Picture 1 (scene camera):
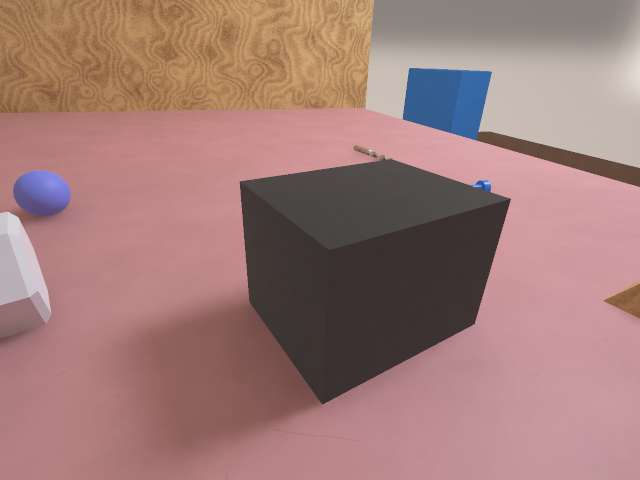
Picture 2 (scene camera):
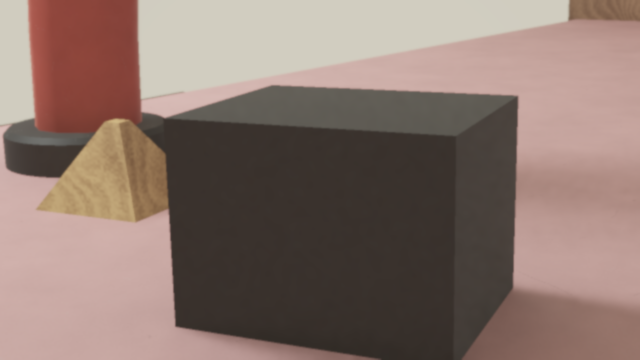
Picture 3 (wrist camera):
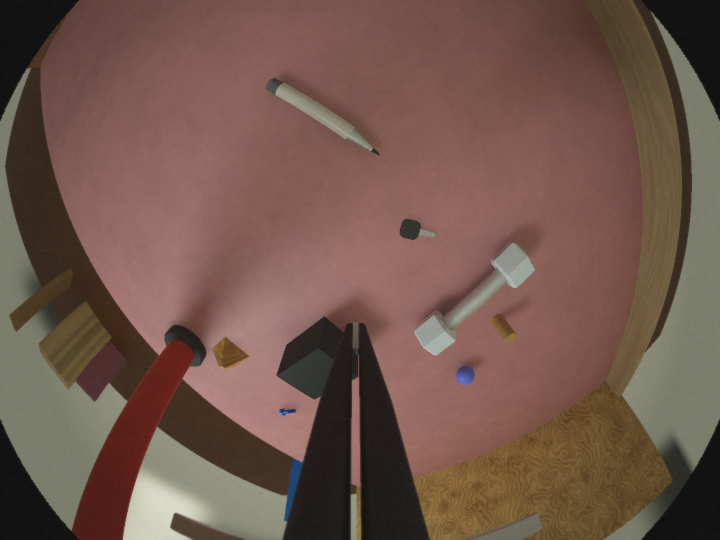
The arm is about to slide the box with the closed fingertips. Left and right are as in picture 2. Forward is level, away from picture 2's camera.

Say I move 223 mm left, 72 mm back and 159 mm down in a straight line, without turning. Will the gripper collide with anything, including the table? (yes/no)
yes
